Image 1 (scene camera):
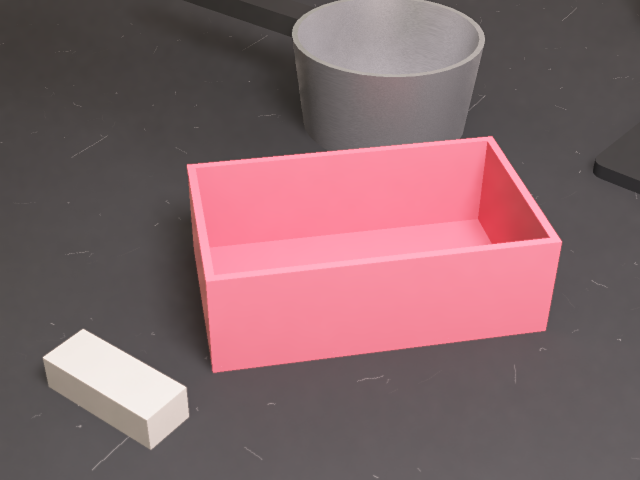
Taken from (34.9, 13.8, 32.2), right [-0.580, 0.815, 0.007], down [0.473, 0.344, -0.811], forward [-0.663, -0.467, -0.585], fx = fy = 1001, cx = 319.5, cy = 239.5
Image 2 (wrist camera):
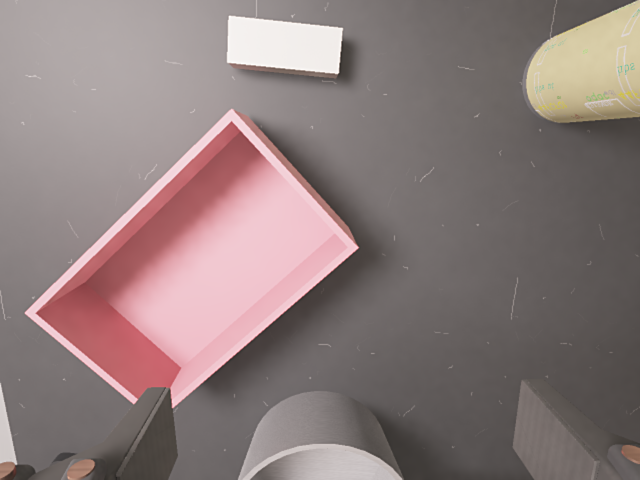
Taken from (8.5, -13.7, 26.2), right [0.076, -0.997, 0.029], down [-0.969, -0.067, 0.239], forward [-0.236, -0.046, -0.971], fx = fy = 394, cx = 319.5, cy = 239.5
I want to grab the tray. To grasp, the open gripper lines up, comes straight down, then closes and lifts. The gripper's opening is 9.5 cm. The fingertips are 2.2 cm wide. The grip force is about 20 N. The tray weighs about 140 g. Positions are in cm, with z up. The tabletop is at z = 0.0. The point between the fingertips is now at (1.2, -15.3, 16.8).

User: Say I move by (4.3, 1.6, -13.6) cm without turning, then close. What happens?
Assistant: It's held firmly, and lifts cleanly.
